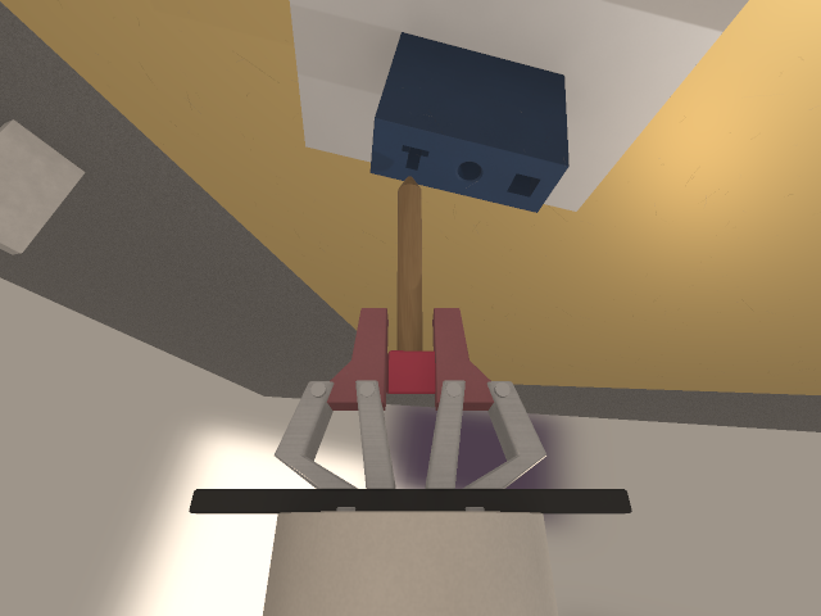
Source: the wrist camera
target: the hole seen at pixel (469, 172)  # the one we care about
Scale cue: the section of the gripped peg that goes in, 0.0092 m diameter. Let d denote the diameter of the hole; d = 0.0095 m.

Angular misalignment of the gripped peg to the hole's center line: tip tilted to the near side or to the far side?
Near side

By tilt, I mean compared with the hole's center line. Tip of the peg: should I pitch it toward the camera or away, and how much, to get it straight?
Away, 15°

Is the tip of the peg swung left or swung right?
It's swung left.

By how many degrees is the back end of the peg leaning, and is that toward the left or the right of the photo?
10°, toward the right.
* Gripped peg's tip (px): (409, 177)
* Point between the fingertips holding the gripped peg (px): (410, 315)
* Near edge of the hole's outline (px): (471, 163)
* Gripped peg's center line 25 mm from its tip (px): (409, 237)
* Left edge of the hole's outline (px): (457, 170)
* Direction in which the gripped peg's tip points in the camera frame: [0.00, -0.98, 0.22]
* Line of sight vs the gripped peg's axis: 59 degrees
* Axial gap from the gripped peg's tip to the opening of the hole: 6.9 mm
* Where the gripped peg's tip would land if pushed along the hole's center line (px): (412, 165)
